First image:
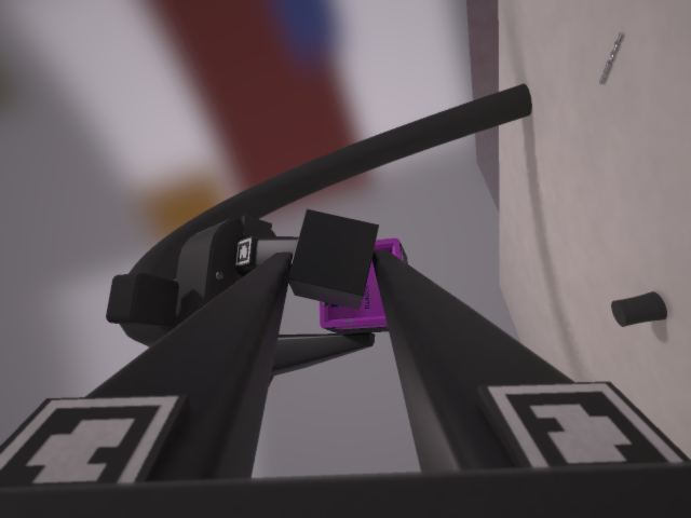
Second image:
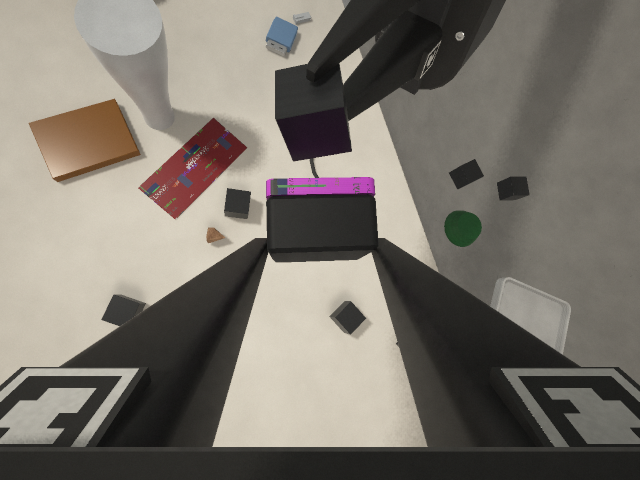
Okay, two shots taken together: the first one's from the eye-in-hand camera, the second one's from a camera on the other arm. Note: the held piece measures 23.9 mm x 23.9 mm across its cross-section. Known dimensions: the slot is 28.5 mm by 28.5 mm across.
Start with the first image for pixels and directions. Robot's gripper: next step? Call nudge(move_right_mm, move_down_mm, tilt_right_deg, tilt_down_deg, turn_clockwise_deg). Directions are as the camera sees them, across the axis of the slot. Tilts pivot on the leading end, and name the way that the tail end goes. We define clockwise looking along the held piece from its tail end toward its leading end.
nudge(4.8, -0.2, -17, 0, -14)

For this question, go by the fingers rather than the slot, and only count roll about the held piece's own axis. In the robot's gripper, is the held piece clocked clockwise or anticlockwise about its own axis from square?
clockwise
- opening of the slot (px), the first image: (359,282)
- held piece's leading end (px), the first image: (334,271)
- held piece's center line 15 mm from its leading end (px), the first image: (334,259)
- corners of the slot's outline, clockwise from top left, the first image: (326,253), (391,246), (396,314), (327,319)
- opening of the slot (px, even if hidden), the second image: (317,192)
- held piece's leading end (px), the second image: (316,136)
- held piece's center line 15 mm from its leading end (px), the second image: (314,106)
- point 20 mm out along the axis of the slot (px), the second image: (315,141)
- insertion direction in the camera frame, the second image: [0.04, 0.99, -0.15]
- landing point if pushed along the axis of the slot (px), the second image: (318,189)
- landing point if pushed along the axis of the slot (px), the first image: (348,283)
